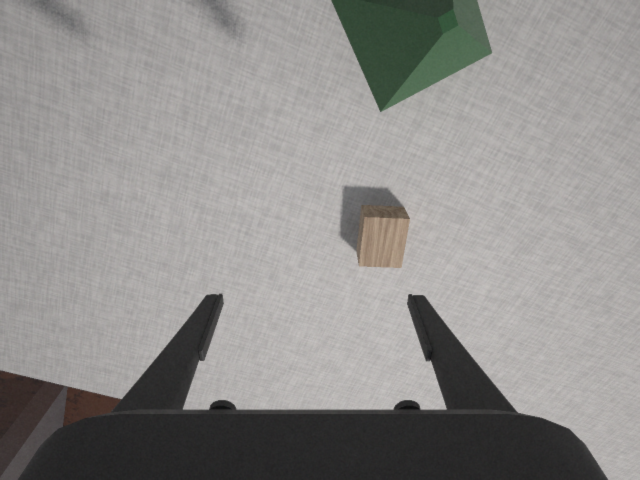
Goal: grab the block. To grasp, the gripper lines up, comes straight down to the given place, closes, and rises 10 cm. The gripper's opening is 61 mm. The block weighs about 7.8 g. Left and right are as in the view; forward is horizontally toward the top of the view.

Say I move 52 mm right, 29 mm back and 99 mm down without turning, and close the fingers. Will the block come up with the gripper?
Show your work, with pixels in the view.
Open fingertips: [352, 236] and [455, 236]
Their height above the table: 4 mm
Way in: clear.
The fingers overlap it by 13 mm from their tips.
Width at the pads: 24 mm
Once gripped, the pads press on it head-on.
Weight: about 7.8 g
Center of mass: [381, 236], 2 mm horizontally from the middle of where it's gripped
The pads can hold that.
Answer: Yes.

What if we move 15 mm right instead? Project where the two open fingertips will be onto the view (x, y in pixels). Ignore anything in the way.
[269, 298] and [453, 298]

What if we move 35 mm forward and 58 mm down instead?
[242, 146] and [388, 147]

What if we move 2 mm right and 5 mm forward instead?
[226, 284] and [414, 285]

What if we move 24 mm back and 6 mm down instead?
[234, 339] and [397, 339]
